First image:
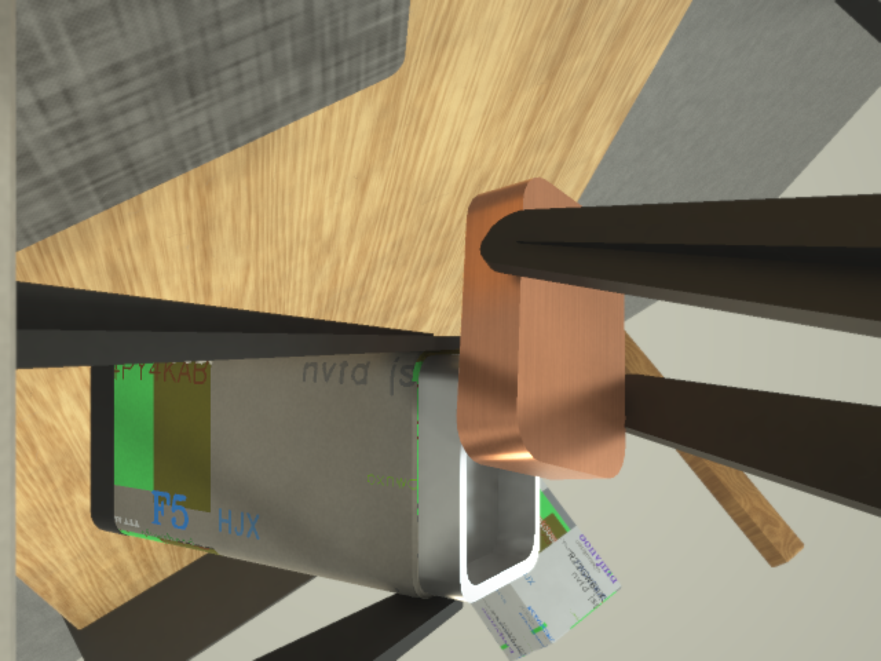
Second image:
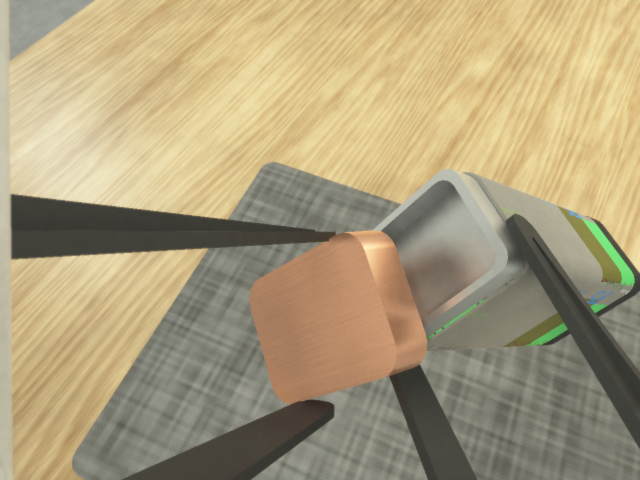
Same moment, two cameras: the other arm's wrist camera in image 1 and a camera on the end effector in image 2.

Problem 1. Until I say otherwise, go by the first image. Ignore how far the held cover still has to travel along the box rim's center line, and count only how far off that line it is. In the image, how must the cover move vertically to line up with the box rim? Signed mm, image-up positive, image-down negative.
-25.2 mm

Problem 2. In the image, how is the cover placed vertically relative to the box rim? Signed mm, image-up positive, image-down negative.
+25.2 mm

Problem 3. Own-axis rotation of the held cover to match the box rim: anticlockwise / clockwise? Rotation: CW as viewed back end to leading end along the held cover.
anticlockwise

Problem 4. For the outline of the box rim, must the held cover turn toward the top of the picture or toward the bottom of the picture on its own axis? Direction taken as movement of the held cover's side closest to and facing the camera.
down

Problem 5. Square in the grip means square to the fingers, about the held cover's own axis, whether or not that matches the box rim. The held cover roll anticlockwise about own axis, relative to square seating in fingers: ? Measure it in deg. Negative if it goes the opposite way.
23

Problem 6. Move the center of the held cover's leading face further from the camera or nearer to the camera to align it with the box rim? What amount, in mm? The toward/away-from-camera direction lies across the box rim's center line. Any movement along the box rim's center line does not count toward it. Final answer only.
further, 4.5 mm

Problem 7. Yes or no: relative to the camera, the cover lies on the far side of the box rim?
No

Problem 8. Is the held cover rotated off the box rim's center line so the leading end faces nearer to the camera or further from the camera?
further

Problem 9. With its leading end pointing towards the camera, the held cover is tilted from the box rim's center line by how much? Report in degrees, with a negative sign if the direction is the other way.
-7

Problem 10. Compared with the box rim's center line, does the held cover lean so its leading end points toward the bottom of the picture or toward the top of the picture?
down

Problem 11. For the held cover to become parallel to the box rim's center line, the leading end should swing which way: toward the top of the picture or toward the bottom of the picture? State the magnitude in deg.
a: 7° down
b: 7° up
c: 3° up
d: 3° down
b
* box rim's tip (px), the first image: (503,470)
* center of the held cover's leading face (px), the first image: (520,339)
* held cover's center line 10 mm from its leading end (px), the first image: (565,332)
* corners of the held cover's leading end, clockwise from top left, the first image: (467,181), (571,248), (568,484), (453,458)
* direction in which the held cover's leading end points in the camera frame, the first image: [-0.77, 0.13, 0.62]
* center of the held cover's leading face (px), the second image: (345,316)
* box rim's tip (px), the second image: (416,261)
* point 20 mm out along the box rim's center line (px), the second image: (369,254)
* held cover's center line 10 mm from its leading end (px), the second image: (320,322)
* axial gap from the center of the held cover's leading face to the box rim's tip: 4.7 mm
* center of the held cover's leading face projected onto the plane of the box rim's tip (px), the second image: (355,317)
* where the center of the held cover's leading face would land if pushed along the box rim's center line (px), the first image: (498,339)

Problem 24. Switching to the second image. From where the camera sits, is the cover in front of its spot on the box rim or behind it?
behind

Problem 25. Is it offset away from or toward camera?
Away
